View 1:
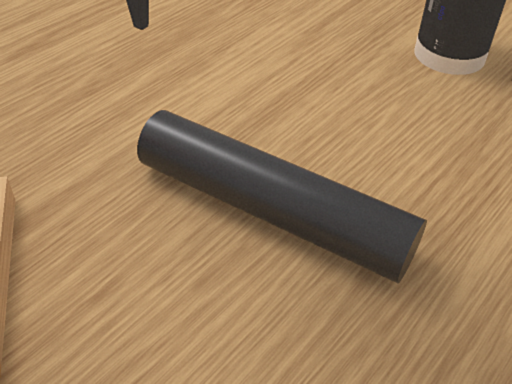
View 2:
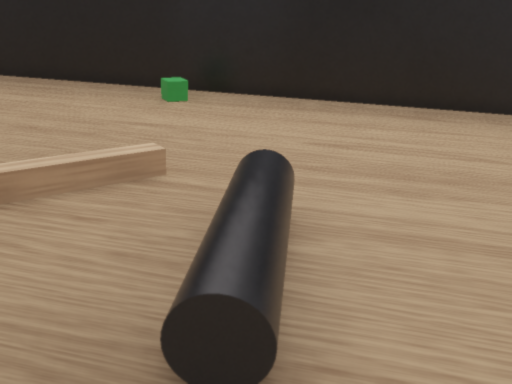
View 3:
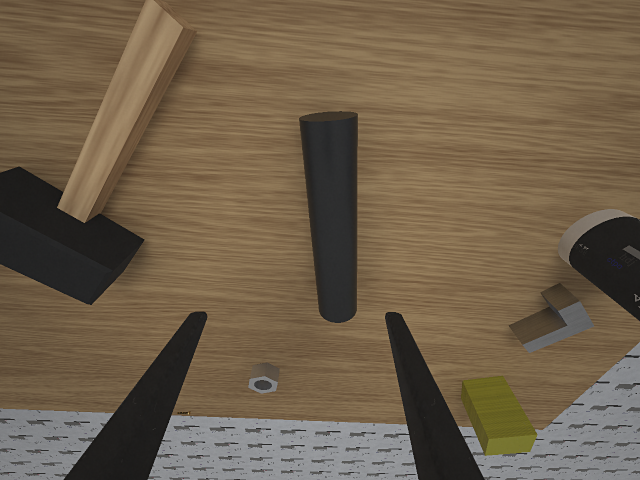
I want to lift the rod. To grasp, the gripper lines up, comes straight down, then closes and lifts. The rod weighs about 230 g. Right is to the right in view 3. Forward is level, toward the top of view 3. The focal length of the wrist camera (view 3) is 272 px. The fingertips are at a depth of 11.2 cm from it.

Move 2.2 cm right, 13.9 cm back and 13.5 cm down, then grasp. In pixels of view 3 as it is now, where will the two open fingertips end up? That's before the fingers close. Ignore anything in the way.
(298, 308) and (364, 308)

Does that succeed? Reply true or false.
false

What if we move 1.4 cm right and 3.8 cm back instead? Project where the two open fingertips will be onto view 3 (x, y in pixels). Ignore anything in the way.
(253, 369) and (404, 370)

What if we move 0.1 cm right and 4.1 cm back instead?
(227, 373) and (376, 373)

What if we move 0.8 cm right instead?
(225, 314) and (403, 315)

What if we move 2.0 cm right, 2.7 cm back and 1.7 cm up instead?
(256, 392) and (434, 393)

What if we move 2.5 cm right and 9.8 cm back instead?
(284, 427) and (405, 428)

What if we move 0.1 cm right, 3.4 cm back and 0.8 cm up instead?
(219, 380) and (380, 381)

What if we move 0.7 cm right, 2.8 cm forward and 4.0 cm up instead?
(149, 365) and (464, 366)
